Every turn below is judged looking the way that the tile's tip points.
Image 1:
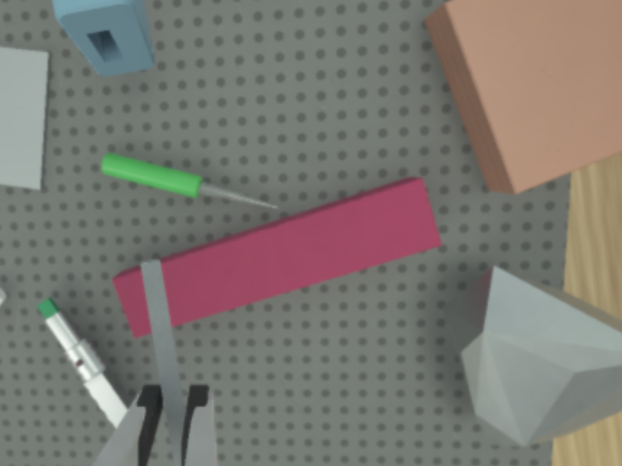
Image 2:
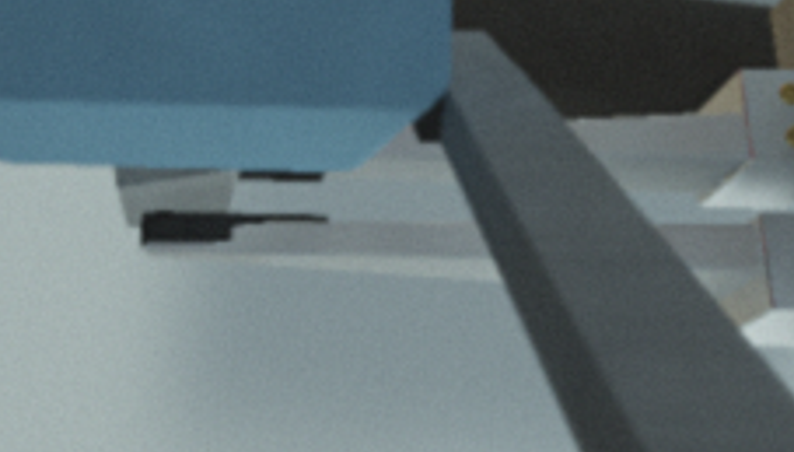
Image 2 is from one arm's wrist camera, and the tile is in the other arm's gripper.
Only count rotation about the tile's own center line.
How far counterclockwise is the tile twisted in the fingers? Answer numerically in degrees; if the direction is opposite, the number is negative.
-10.0
